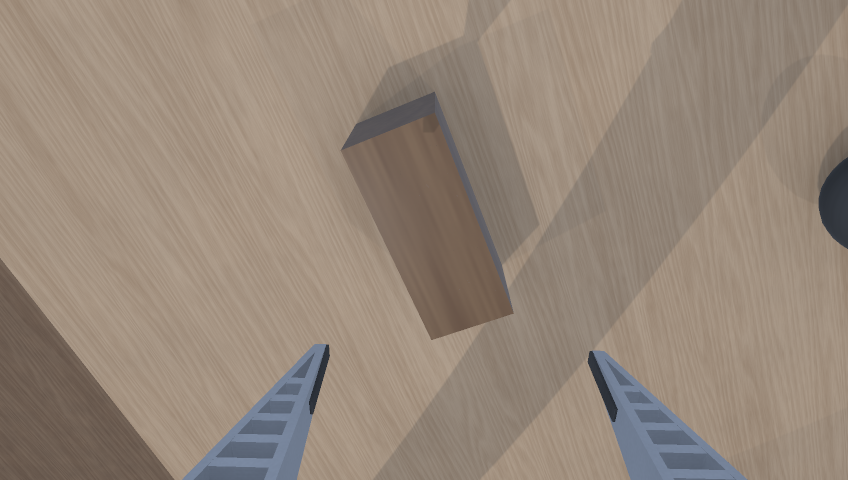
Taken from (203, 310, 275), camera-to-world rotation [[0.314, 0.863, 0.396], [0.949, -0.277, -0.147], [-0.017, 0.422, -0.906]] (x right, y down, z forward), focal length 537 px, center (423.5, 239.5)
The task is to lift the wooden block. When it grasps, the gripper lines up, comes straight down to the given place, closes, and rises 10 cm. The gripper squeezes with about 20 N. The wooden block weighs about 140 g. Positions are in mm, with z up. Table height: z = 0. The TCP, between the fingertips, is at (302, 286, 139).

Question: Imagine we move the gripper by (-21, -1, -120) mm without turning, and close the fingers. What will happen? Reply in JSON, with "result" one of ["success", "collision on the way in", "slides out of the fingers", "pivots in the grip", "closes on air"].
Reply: {"result": "success"}

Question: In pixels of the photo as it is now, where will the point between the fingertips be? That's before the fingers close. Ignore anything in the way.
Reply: (434, 172)

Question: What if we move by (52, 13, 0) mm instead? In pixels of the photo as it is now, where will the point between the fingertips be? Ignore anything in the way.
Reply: (538, 462)

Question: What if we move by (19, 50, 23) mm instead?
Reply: (659, 413)

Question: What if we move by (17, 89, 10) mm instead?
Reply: (781, 346)

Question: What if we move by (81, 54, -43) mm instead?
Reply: (630, 407)

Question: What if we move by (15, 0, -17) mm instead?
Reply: (469, 358)

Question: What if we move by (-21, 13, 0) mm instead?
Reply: (480, 287)

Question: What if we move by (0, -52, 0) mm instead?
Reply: (304, 392)
